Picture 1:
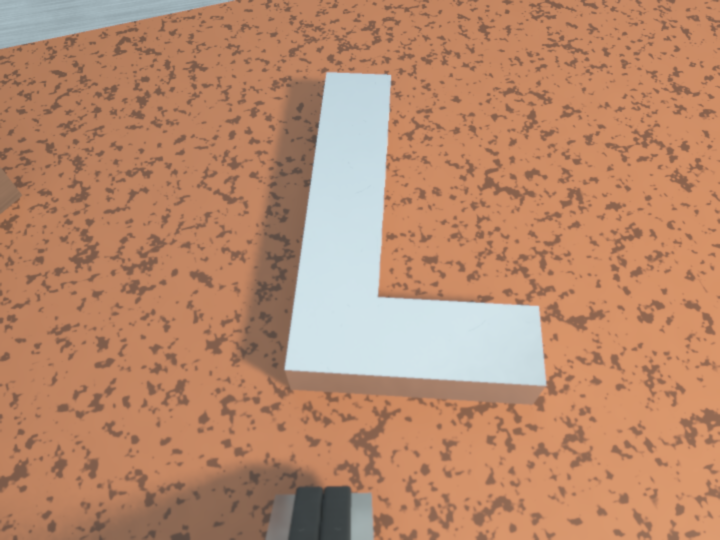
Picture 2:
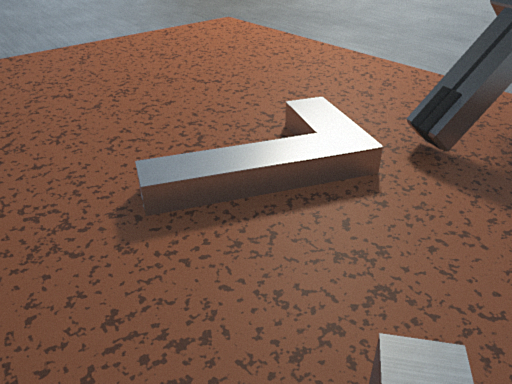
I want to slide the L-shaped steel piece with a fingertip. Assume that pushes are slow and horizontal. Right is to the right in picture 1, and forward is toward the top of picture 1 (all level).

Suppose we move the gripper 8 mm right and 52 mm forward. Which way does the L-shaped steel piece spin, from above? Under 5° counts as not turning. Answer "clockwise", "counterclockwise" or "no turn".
no turn

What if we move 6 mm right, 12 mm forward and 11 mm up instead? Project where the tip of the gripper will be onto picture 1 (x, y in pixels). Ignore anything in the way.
[345, 464]

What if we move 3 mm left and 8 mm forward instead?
[315, 489]

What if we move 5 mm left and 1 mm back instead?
[304, 524]

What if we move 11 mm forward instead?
[325, 476]
